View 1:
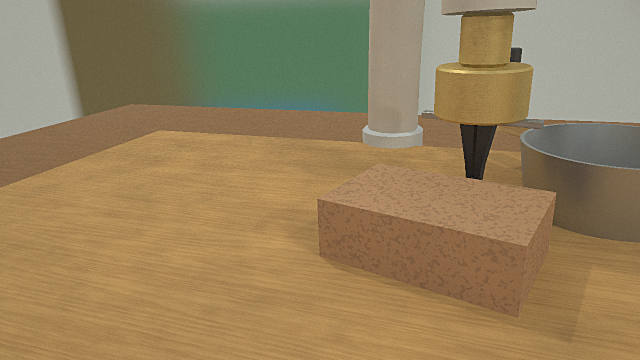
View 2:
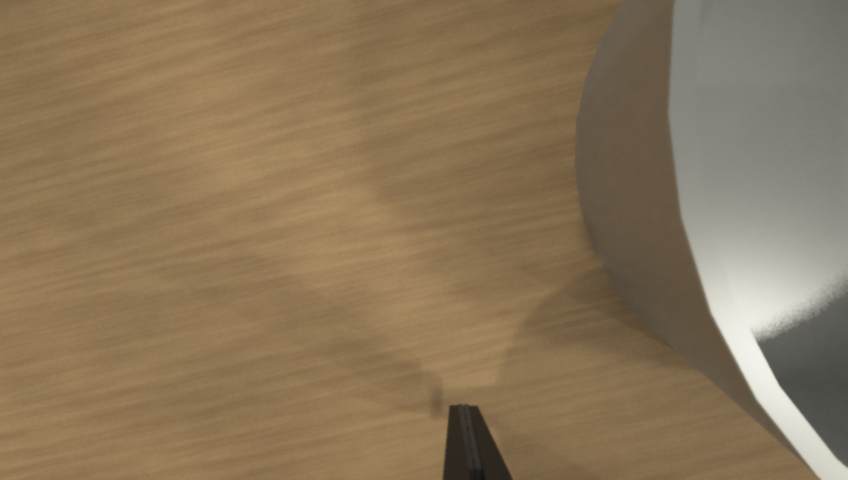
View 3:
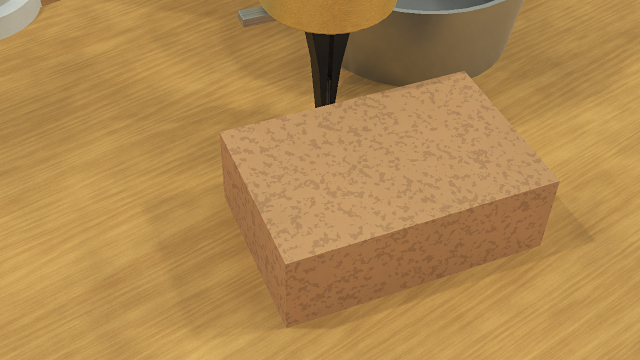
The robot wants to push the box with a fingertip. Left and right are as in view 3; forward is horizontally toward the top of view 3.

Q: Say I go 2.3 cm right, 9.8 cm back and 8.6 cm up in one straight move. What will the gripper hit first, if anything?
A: The box
